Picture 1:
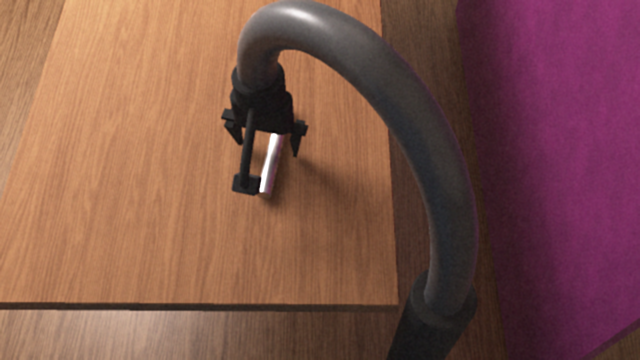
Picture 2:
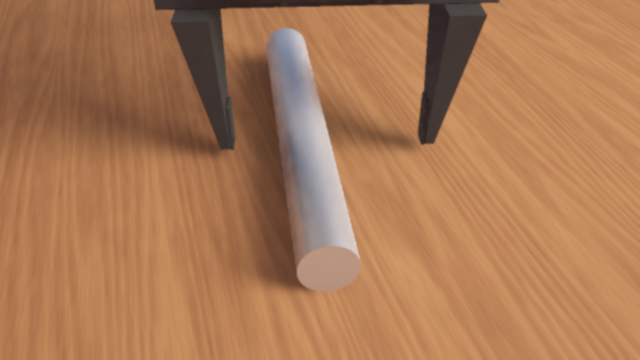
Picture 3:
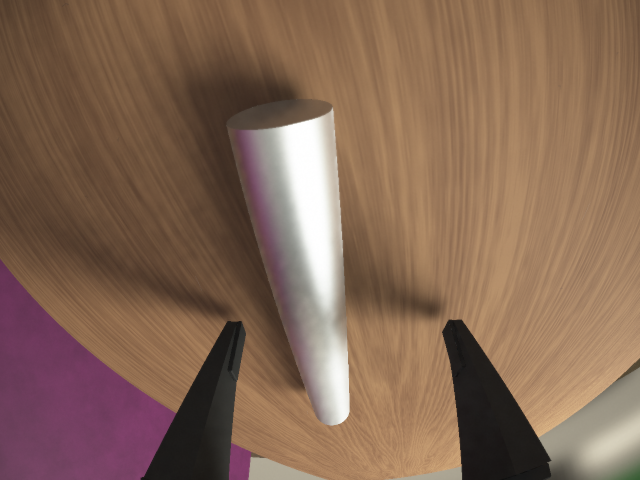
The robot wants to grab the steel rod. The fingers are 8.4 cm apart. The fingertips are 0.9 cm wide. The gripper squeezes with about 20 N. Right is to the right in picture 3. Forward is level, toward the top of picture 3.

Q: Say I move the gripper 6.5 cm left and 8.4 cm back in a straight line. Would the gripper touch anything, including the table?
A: Yes
